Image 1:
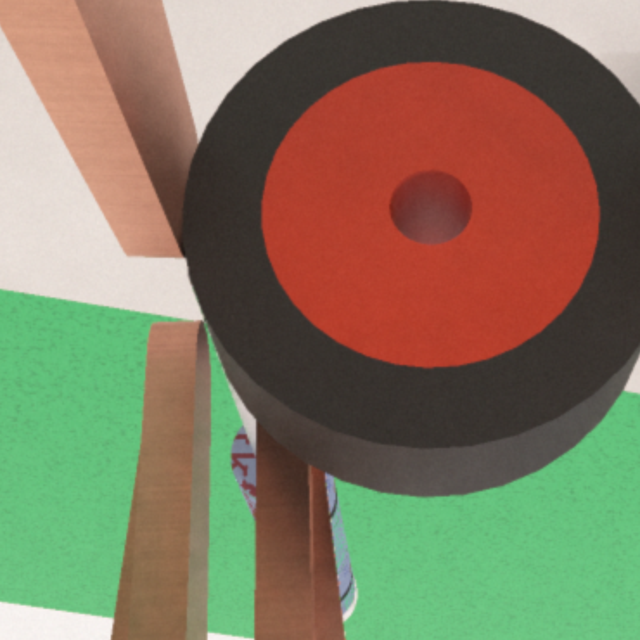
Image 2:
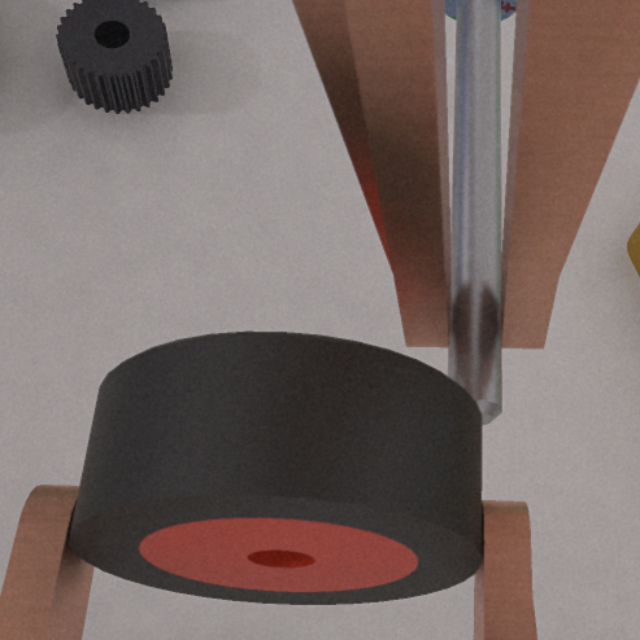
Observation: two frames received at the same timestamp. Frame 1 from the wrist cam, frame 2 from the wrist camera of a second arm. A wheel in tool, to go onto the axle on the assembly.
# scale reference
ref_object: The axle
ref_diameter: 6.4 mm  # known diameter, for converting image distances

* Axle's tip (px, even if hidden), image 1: (219, 265)
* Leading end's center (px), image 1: (428, 281)
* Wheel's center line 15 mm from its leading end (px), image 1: (430, 213)
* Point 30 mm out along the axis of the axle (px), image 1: (170, 109)
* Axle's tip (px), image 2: (474, 419)
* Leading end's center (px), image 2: (295, 413)
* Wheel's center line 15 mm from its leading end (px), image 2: (282, 547)
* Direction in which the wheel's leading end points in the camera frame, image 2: [0.00, -0.88, 0.48]
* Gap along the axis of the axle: 0.8 mm
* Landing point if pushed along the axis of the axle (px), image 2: (296, 406)
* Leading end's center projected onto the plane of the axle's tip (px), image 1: (428, 284)
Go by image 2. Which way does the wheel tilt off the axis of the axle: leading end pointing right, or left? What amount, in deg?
0°
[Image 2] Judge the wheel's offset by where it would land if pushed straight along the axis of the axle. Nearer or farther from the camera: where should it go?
farther
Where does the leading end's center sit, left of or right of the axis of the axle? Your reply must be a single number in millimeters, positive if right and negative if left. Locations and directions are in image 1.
19.3
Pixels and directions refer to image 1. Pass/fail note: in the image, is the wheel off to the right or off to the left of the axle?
Off to the right
